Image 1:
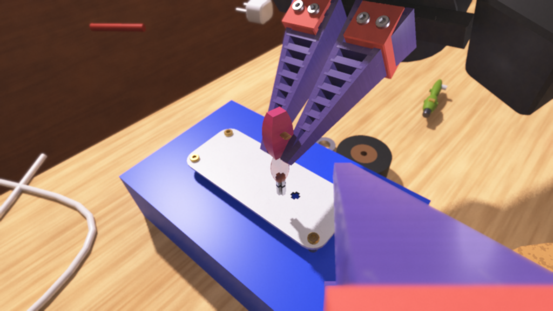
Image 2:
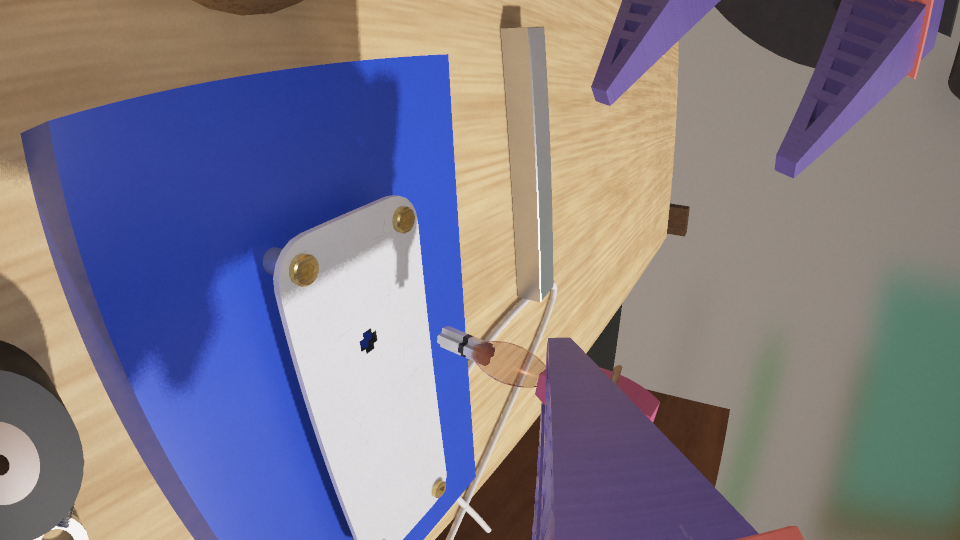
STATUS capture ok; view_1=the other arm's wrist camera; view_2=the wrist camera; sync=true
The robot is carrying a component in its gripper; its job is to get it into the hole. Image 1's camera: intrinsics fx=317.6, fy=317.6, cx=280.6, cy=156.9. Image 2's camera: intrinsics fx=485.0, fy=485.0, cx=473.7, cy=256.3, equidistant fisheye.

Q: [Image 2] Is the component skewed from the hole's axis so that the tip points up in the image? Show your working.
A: Tip at (443, 335)
30 mm back along its center line: (574, 389)
If it were straight, that would be at (580, 375)
The difference has a component of 15.5 px down in the image
At about 5.49 px/mm, that's 15.5 / 5.49 = 2.8 mm
Its rear end leans asin(2.8 / 30) = 5° that way, so its tip points up in the image
So: yes
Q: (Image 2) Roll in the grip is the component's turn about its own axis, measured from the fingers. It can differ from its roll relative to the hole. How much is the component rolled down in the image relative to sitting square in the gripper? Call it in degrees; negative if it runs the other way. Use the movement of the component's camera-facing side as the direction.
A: -14
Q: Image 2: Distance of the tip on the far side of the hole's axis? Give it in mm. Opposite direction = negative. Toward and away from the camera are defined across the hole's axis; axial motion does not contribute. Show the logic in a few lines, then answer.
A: Image 2: tip at (443, 335), hole at (368, 341)
Image 1: tip at (281, 192), hole at (295, 195)
Let g be the gap along the axis, d the offset away from image 2's camera, and s the offset downward in image 2
s ≈ -6.0 mm
In image 2 it looks 14.2 mm out along the axis: 0.78 g + 0.63 d + 0.02 s = 14.2
In image 1 it looks -6.5 mm across the axis (right is positive): -0.98 d - 0.19 s = -6.5
Solving: g = 12.1 mm, d = 7.8 mm
So: 7.8
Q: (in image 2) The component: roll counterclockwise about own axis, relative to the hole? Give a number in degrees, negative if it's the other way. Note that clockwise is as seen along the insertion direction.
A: -13
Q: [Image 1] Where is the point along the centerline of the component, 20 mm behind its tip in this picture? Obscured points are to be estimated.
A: (279, 161)
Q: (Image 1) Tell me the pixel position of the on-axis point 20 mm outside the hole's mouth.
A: (294, 169)
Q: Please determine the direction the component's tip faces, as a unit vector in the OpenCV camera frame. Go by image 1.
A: [0.04, 0.76, 0.65]
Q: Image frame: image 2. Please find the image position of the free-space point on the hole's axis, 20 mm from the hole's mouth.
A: (448, 369)
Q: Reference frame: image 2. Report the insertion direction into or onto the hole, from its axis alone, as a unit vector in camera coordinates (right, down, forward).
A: [-0.85, -0.17, 0.49]
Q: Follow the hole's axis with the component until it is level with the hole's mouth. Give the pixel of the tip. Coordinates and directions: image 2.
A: (398, 321)
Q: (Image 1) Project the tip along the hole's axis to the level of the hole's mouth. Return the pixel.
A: (282, 207)
